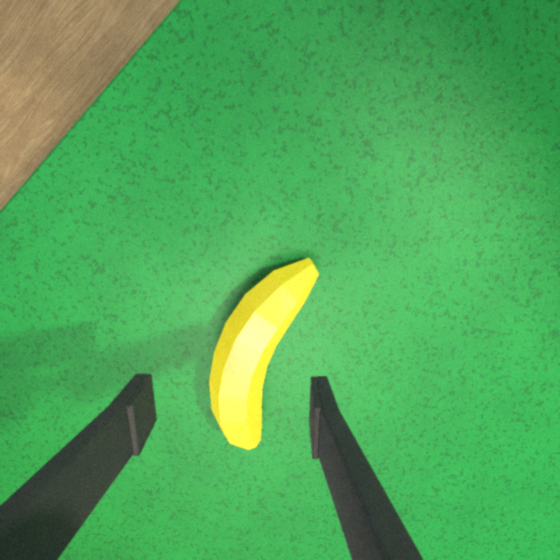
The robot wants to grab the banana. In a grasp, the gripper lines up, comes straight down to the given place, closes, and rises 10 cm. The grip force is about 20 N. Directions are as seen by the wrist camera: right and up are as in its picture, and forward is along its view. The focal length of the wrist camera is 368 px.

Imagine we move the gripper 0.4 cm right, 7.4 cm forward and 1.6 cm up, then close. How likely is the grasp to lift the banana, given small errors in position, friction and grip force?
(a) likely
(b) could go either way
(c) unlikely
b
